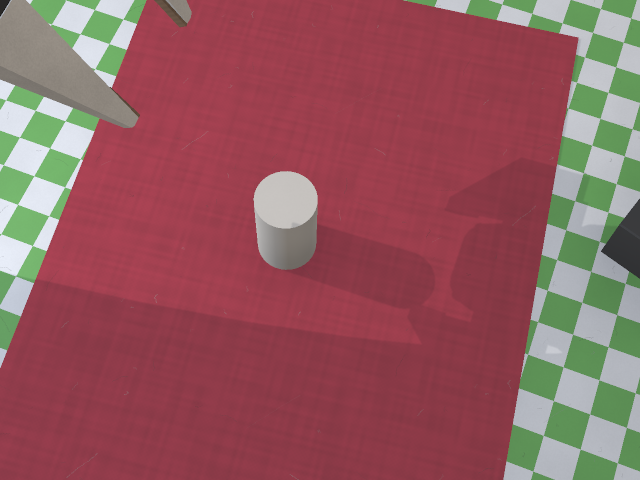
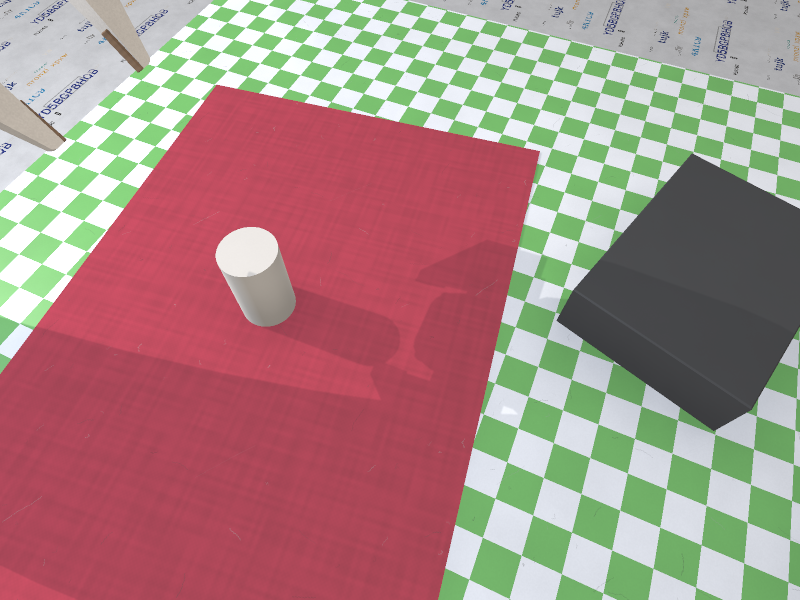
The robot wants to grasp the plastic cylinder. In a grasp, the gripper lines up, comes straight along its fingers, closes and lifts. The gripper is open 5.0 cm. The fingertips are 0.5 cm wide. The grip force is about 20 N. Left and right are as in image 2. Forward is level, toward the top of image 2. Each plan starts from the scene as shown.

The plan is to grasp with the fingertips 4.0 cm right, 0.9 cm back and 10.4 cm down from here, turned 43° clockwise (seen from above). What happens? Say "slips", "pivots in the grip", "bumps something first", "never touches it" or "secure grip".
never touches it

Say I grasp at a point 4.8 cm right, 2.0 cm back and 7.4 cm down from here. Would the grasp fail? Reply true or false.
true

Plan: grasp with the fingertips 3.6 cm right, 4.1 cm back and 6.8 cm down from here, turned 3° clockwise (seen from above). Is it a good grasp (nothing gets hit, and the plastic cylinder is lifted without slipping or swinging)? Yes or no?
No

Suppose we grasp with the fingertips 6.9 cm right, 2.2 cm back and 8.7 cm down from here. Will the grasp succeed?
No.

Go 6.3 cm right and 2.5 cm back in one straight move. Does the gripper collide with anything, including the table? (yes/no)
no

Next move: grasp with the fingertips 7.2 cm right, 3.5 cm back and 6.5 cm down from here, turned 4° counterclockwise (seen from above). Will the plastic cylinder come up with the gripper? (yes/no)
no
